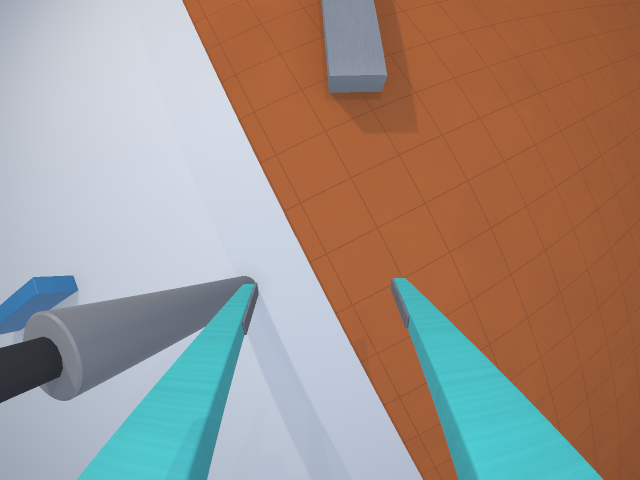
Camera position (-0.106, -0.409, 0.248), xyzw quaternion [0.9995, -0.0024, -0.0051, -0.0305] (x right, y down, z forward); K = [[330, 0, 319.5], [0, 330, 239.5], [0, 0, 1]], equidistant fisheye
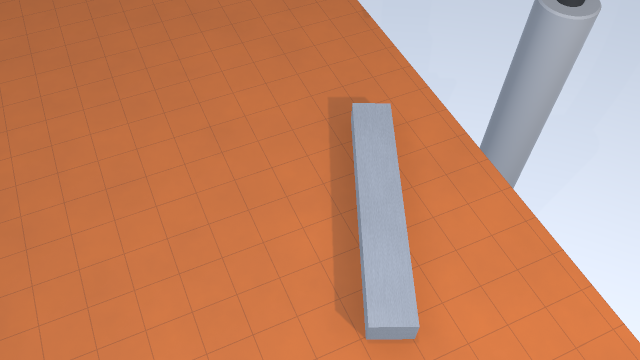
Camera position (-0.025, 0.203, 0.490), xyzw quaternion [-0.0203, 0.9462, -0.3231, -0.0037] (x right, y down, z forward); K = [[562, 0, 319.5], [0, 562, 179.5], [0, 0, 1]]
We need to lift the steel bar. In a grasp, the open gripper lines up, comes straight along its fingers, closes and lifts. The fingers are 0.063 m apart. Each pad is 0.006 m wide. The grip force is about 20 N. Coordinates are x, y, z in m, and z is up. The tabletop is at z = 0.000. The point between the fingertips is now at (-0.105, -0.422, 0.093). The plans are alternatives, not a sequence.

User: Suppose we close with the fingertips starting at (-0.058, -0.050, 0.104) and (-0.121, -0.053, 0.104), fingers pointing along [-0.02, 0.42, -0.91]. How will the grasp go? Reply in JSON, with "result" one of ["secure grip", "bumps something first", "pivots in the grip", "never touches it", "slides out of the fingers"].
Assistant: {"result": "never touches it"}

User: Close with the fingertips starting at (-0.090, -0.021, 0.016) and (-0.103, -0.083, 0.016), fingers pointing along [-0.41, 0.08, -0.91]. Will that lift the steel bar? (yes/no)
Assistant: no
